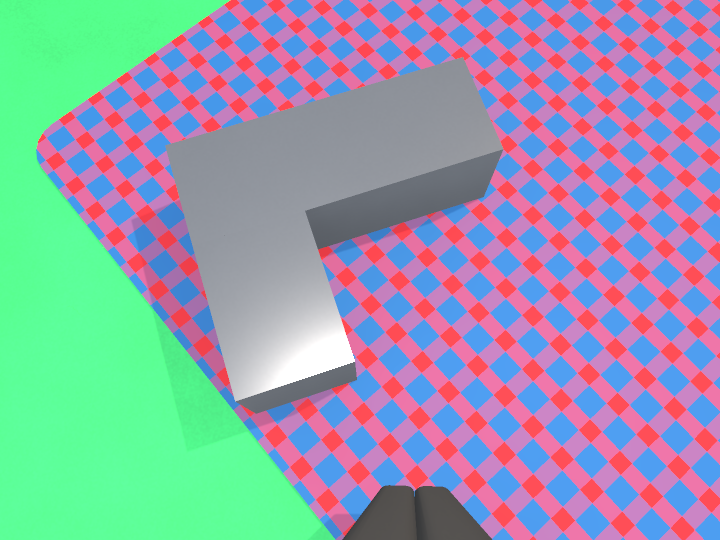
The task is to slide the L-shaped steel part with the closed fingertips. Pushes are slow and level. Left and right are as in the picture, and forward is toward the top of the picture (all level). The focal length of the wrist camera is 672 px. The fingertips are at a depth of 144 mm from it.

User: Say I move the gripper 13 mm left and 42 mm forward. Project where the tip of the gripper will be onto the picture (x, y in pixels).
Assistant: (352, 315)

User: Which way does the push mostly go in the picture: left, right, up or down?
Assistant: up

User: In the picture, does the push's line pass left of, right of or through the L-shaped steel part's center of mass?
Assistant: Through it

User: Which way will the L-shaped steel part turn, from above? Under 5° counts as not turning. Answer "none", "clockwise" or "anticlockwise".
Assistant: none
